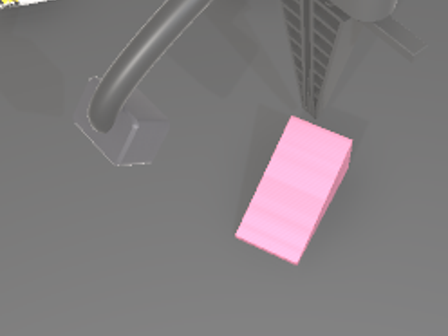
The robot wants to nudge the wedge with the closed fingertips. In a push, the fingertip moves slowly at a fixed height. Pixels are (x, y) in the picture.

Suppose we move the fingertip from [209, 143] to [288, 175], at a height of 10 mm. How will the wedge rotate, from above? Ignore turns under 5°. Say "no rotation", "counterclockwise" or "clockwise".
no rotation

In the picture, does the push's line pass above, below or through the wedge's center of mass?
Through it

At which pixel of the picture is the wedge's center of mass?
[301, 179]
